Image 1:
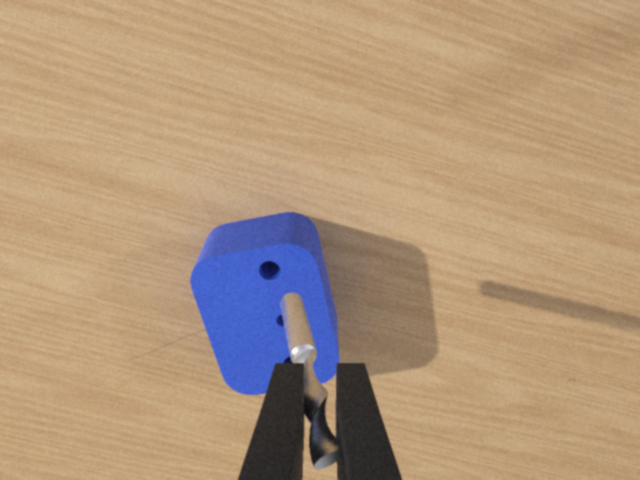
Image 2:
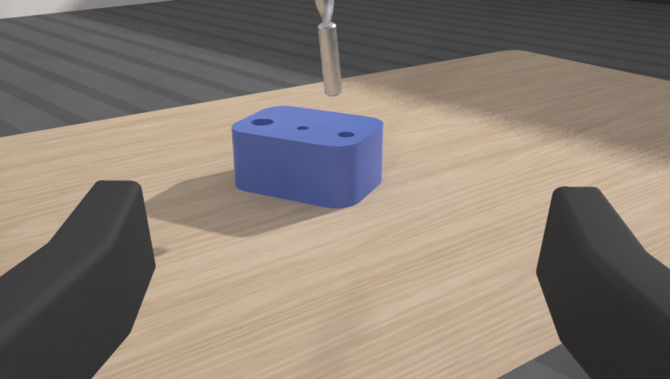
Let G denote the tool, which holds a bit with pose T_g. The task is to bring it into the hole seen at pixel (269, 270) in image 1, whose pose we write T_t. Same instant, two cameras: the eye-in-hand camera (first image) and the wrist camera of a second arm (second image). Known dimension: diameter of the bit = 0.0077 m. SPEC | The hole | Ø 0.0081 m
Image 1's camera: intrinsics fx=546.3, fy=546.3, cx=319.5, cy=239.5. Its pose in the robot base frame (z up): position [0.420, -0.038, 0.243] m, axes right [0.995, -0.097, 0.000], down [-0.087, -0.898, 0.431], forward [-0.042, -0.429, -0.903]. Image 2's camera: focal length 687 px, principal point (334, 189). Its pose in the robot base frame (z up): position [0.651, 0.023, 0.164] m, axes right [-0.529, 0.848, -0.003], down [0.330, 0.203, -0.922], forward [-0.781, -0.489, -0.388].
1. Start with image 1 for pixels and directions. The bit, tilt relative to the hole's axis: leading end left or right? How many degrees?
9° left
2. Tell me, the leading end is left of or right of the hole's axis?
right
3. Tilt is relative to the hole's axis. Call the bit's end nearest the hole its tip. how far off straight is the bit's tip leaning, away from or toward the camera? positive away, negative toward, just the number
+2°
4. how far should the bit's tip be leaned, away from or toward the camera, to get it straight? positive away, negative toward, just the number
-2°
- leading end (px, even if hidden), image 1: (291, 301)
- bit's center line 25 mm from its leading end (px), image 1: (301, 344)
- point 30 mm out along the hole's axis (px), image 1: (261, 315)
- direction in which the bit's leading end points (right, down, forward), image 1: [-0.17, -0.41, 0.90]
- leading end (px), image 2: (333, 93)
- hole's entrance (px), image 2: (345, 134)
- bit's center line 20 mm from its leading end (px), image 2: (329, 49)
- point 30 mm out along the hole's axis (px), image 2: (346, 70)
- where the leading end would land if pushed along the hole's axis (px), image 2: (333, 139)
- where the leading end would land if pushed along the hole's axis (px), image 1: (293, 270)
